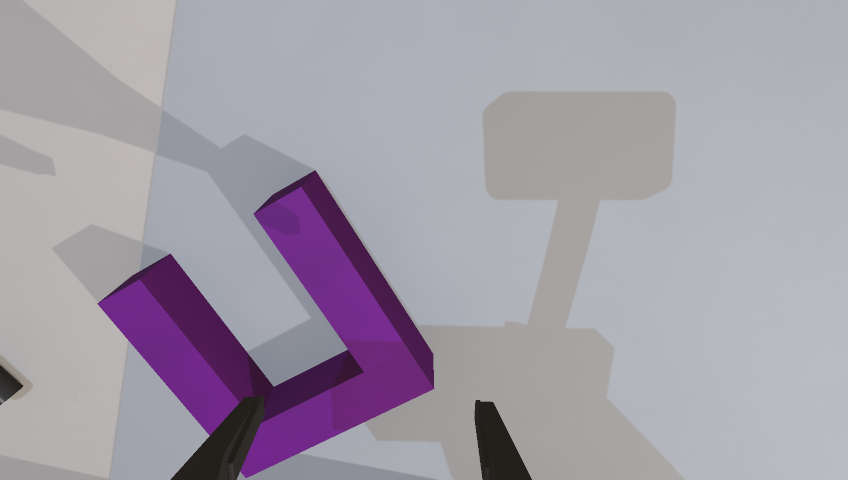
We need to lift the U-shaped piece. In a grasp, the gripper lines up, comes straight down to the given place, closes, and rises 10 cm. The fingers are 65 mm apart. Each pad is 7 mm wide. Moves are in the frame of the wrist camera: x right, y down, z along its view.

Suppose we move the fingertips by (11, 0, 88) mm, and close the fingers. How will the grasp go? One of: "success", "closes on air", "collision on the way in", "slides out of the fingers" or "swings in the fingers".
success

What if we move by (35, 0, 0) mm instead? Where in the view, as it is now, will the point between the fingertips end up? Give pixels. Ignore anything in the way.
(484, 406)

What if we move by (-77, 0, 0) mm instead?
(119, 406)
